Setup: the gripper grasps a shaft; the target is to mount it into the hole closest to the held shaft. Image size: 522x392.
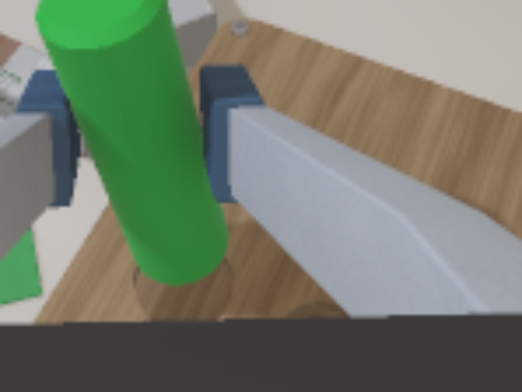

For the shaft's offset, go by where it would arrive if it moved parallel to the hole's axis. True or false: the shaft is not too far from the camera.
False
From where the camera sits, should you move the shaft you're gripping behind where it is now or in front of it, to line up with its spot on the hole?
In front
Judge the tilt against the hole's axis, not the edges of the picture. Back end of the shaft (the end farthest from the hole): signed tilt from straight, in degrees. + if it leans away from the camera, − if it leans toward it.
7°
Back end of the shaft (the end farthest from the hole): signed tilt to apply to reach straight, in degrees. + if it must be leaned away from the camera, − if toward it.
-7°
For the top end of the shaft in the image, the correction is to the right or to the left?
right
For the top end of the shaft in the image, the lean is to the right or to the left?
left
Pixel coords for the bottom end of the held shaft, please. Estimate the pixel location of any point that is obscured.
(181, 244)
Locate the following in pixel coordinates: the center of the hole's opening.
(183, 280)
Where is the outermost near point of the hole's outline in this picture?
(186, 331)
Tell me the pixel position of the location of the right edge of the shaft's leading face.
(220, 239)
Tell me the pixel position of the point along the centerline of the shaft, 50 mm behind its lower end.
(129, 91)
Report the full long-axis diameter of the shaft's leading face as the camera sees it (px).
80 px
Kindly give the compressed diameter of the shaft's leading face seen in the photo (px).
69 px
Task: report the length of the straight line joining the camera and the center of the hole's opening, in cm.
19.4 cm
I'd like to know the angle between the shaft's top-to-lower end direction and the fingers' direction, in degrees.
60°
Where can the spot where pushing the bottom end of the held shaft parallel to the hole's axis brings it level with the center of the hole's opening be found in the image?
(182, 267)
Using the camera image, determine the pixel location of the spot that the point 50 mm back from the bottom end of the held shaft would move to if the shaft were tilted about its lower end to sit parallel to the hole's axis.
(171, 113)
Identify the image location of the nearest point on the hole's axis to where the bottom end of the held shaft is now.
(181, 257)
